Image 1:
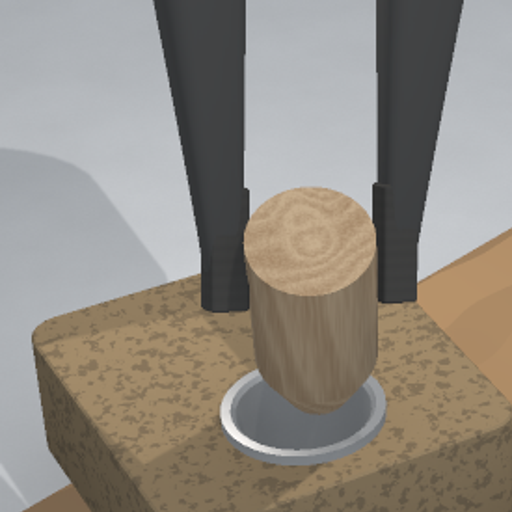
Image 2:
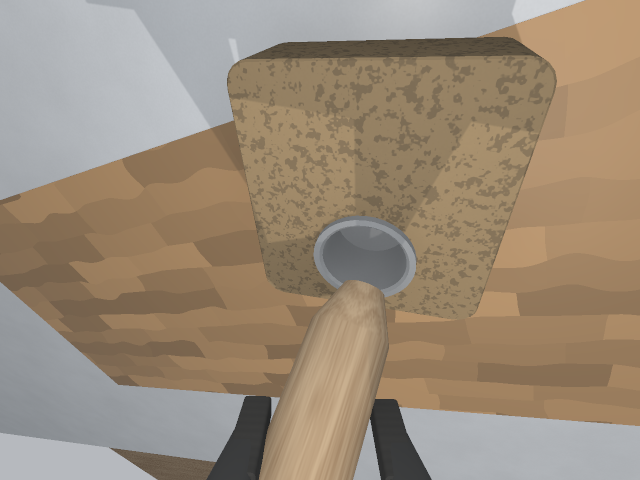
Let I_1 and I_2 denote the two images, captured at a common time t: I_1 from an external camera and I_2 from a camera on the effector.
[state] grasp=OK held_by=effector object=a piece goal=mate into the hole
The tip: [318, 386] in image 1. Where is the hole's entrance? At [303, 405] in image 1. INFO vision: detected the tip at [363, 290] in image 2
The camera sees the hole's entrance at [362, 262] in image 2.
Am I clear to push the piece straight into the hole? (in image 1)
Not yet. Tilt the piece's back end 24 degrees to the far side, pivoting on its tip. Move the piece 3.8 mm left and 4.4 mm to the far side. Then guide it straight in.
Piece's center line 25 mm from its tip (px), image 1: [315, 331]
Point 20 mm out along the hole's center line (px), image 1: [298, 337]
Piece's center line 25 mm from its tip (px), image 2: [341, 357]
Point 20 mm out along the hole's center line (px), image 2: [353, 302]
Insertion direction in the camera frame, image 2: [0.26, -0.59, 0.76]
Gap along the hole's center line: 8.7 mm
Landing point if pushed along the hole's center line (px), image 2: [367, 274]
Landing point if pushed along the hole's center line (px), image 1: [320, 415]
